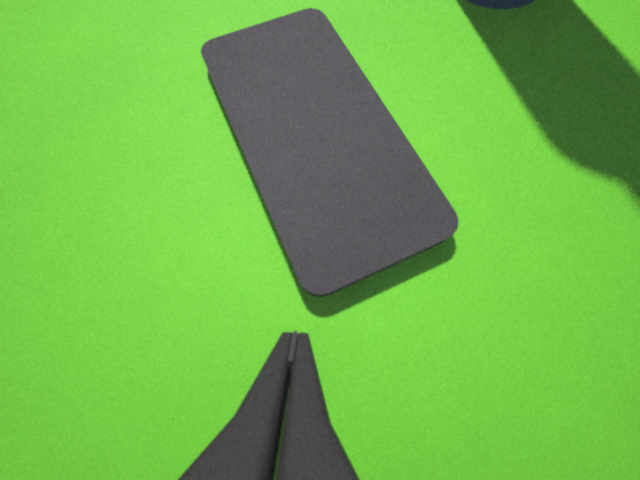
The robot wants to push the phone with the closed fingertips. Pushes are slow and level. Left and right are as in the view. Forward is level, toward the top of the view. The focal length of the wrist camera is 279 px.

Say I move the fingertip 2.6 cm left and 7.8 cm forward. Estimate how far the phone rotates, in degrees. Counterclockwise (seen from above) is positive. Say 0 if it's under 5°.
0
